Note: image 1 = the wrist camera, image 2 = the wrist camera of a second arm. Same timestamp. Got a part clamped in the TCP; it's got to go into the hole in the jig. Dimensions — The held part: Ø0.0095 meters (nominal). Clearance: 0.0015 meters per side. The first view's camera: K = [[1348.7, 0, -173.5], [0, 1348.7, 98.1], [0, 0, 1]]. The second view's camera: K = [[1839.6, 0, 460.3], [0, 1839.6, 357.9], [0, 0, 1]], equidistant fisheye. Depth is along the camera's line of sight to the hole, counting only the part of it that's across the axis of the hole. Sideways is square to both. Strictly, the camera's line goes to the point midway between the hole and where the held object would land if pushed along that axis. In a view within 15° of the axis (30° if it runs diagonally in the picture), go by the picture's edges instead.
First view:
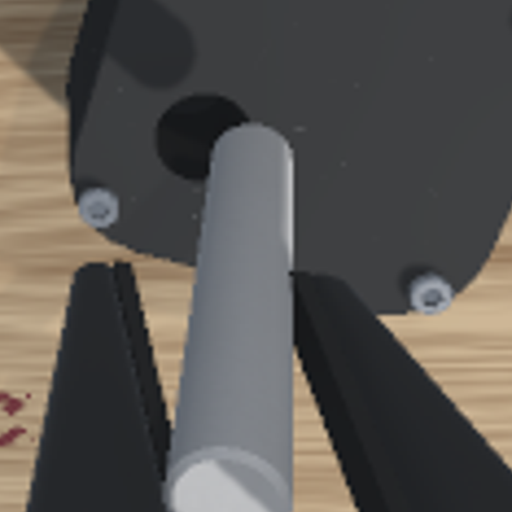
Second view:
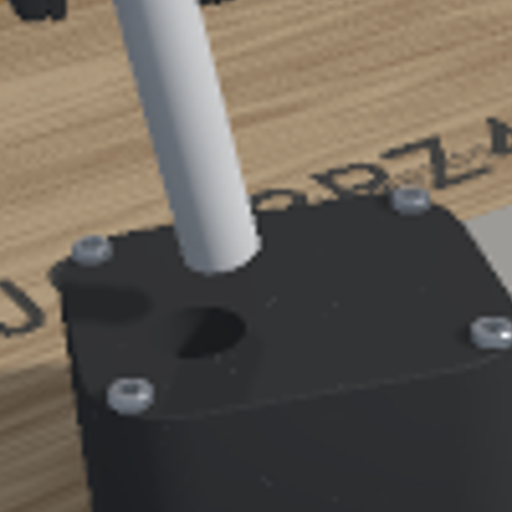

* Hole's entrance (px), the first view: (203, 138)
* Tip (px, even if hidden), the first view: (251, 158)
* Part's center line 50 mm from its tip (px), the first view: (237, 360)
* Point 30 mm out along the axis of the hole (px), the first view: (231, 239)
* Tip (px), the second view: (222, 255)
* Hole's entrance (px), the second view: (196, 331)
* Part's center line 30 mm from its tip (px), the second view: (165, 40)
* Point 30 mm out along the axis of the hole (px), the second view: (174, 111)
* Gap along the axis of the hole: 8.9 mm
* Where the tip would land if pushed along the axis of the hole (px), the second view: (228, 317)
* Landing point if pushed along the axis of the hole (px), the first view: (242, 131)
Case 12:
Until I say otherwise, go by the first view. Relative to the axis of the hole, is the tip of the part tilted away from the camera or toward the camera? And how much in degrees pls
Away, 4°
